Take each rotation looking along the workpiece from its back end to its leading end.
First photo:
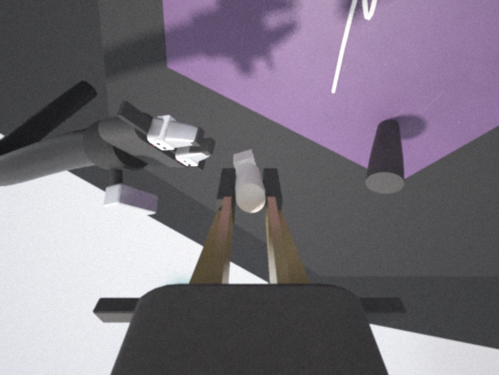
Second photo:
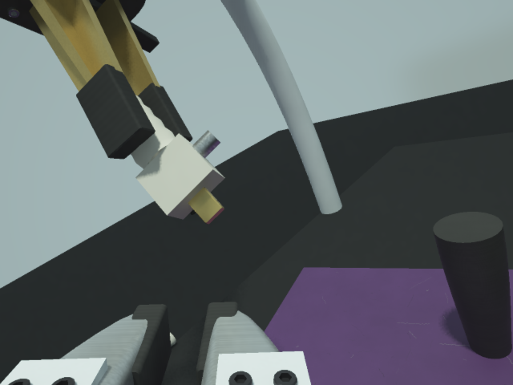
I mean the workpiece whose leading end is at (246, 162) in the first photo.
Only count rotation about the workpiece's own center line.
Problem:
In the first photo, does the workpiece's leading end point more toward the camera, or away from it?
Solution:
away
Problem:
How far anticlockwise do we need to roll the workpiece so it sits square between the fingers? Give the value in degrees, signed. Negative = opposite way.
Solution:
-15
